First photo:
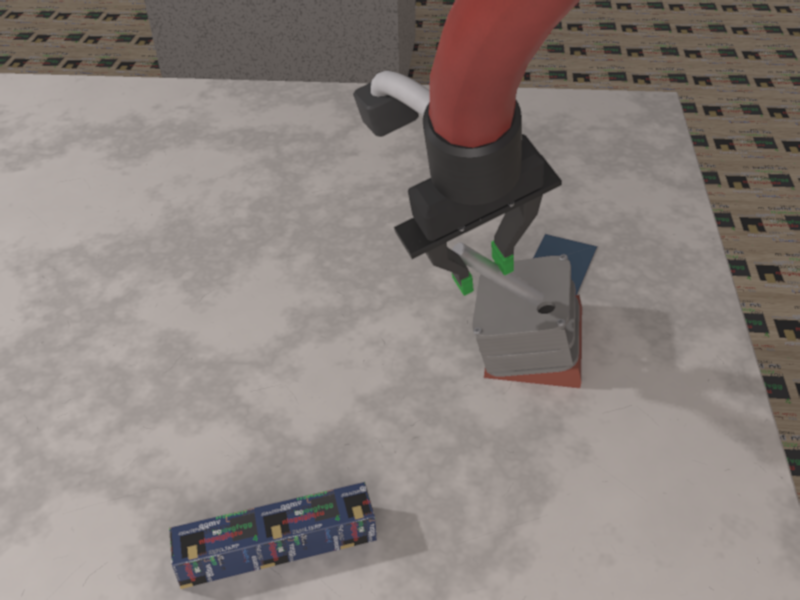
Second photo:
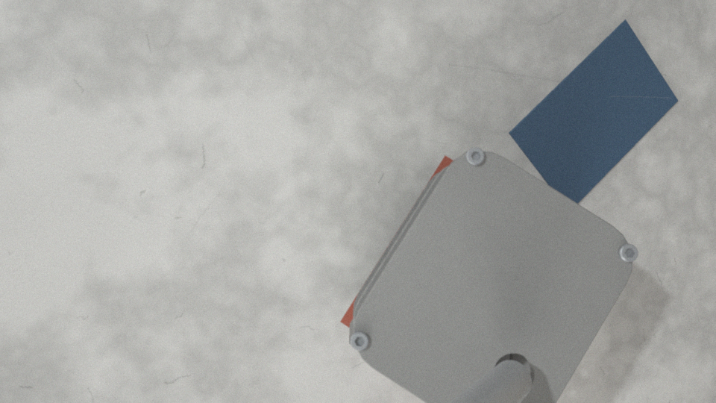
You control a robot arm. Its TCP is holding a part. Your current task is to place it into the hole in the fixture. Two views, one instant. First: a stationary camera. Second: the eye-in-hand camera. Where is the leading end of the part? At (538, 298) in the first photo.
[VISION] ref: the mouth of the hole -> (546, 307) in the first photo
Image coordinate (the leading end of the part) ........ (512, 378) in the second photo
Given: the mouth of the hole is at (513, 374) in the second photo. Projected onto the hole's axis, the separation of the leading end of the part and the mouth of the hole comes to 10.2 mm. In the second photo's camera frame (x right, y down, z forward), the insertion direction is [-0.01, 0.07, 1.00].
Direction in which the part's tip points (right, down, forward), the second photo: [0.53, 0.06, 0.84]
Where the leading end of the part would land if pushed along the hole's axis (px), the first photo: (540, 308)
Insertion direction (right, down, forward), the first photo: [0.29, 0.74, 0.61]

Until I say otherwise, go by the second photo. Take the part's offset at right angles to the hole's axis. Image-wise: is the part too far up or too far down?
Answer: Too far up
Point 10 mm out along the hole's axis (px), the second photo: (524, 383)
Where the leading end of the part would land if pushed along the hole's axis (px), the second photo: (502, 369)

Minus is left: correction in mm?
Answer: 3.7 mm

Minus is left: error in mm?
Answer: -3.7 mm

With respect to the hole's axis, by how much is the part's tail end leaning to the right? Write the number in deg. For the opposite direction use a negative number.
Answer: -33

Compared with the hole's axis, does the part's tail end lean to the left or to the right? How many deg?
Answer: 33 deg left
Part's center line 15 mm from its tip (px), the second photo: (499, 391)
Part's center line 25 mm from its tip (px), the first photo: (515, 285)
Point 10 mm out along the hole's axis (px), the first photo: (543, 297)

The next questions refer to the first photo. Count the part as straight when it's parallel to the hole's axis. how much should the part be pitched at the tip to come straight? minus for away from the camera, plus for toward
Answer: +13°

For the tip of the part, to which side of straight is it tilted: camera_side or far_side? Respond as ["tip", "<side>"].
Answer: ["tip", "far_side"]
